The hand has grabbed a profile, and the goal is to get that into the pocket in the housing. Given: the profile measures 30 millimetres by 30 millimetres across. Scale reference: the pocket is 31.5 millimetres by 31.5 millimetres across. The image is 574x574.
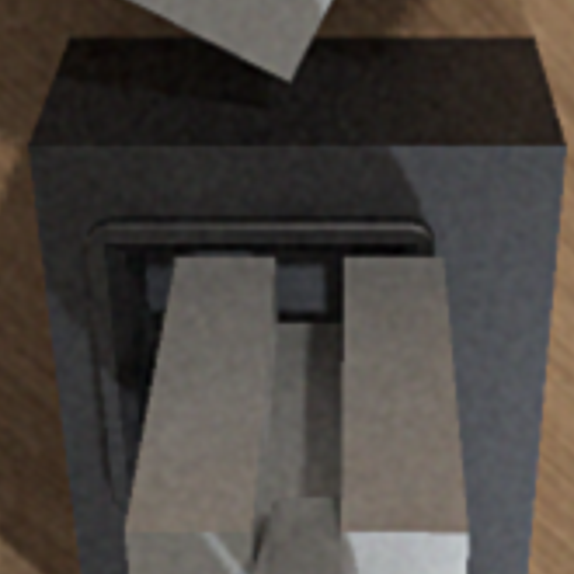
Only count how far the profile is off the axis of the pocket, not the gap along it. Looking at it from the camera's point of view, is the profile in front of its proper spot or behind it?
front

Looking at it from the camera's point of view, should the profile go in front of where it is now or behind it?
behind

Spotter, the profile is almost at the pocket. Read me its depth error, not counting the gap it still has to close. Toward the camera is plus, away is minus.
+2.6 mm

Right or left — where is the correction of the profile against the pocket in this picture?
Left

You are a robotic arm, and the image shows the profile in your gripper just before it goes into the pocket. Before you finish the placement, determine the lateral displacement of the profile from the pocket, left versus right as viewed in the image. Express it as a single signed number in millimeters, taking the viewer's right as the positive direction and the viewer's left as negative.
+5.5 mm
